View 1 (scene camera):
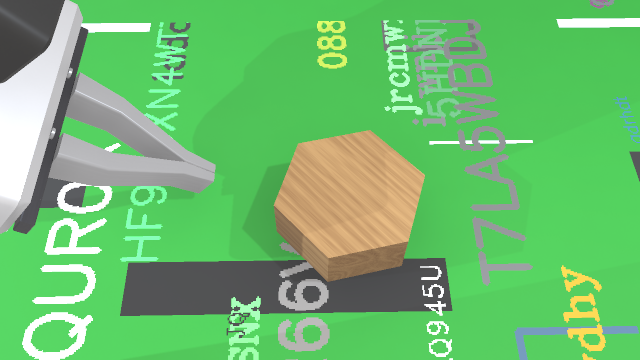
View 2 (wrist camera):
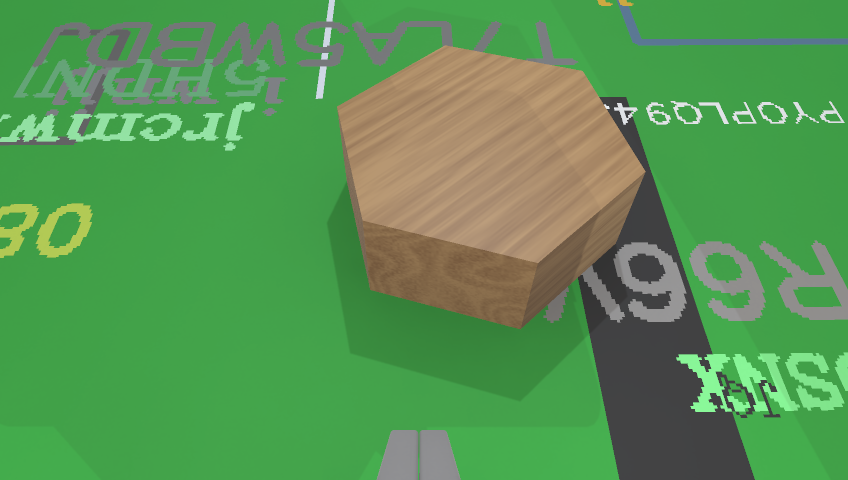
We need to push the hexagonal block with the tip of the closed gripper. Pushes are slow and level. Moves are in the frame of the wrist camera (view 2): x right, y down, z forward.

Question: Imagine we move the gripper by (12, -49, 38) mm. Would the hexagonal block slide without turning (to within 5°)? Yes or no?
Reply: Yes

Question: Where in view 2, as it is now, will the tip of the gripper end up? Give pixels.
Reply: (469, 215)

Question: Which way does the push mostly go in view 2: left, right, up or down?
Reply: up

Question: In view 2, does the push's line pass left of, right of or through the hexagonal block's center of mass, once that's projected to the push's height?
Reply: Through it

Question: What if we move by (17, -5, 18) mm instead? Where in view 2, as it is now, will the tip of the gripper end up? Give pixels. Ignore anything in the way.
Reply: (497, 413)

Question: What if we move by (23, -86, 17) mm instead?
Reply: (527, 39)

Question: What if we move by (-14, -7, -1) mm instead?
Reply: (341, 431)
